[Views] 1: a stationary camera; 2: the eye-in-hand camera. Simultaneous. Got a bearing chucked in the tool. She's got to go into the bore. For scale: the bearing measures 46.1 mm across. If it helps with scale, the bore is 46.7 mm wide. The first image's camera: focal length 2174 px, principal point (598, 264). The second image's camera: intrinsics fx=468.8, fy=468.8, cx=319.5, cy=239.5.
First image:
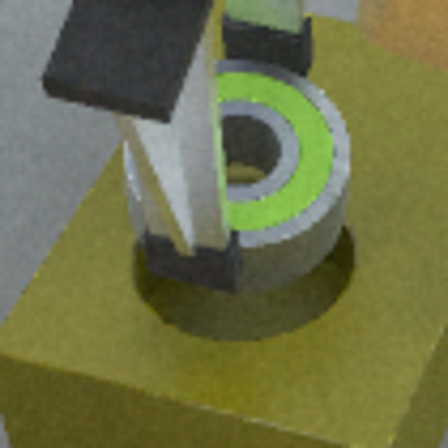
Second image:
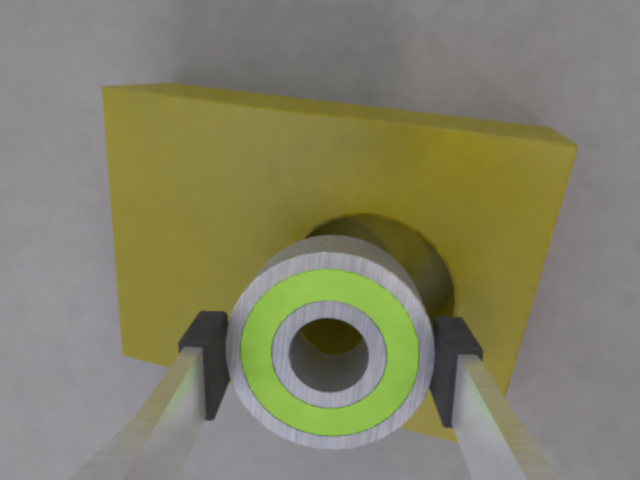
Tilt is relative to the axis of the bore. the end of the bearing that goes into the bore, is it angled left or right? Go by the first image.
left
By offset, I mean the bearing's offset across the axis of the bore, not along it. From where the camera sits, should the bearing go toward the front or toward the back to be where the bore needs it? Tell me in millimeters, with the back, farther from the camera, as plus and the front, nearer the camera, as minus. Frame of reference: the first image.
-7 mm
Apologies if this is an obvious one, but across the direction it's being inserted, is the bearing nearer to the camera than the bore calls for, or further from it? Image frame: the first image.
further
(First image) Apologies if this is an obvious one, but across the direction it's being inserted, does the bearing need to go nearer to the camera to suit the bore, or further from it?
nearer
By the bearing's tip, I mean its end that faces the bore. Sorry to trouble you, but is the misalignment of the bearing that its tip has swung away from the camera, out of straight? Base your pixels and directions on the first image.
Yes
